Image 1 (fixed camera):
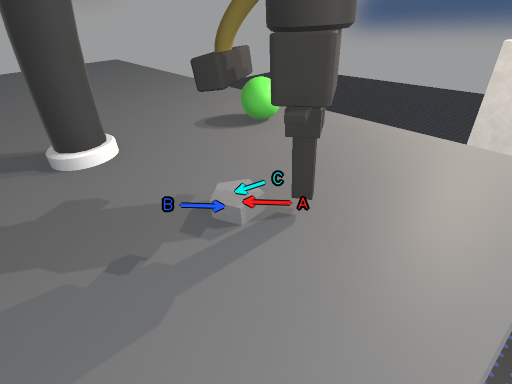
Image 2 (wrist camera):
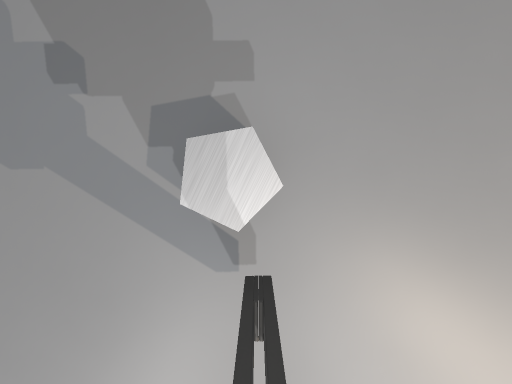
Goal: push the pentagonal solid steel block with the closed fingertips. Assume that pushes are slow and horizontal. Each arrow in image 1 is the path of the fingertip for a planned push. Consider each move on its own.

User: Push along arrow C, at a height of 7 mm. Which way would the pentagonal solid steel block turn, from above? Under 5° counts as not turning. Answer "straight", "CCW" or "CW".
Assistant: CCW

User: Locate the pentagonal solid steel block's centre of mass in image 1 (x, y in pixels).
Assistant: (237, 200)

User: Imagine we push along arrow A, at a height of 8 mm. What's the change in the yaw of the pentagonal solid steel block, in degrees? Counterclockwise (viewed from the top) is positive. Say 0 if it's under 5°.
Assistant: 0
